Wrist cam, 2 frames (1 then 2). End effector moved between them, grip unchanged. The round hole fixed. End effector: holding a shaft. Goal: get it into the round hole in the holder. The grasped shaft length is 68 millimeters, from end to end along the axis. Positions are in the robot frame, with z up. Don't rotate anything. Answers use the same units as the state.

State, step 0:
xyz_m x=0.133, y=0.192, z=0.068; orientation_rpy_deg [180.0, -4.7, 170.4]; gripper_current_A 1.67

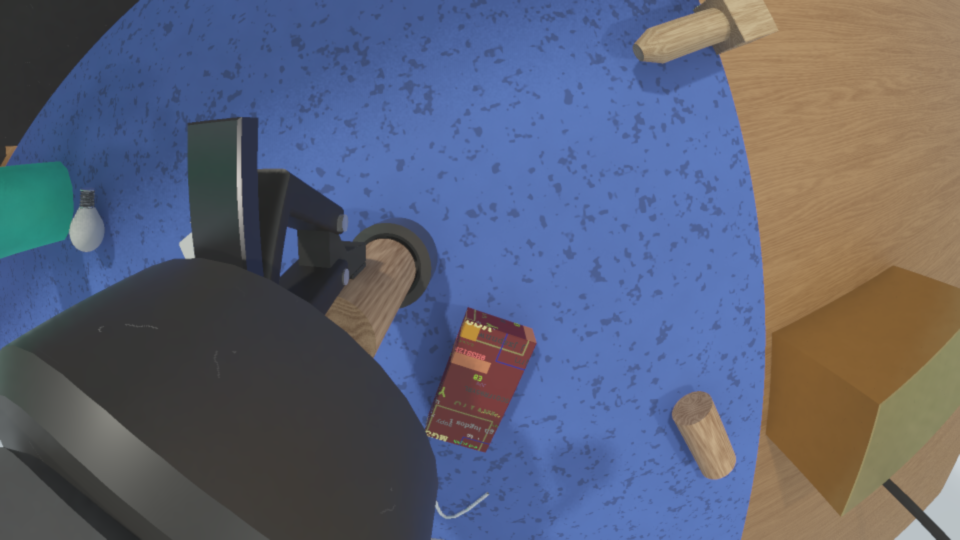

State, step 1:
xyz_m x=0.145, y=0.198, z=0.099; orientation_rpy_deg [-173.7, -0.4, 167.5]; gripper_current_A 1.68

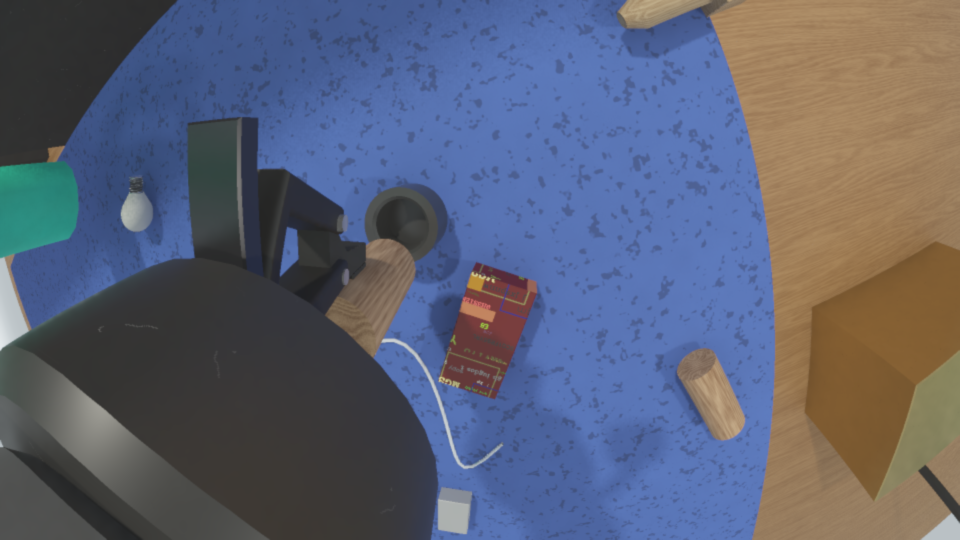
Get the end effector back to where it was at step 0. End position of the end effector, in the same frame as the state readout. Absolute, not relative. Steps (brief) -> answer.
Now at x=0.145, y=0.198, z=0.099
Move by x=-0.012, y=-0.006, z=-0.031
x: 0.145 - 0.012 = 0.133
y: 0.198 - 0.006 = 0.192
z: 0.099 - 0.031 = 0.068
So: x=0.133, y=0.192, z=0.068
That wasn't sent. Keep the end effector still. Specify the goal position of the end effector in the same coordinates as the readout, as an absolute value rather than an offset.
x=0.145, y=0.198, z=0.099
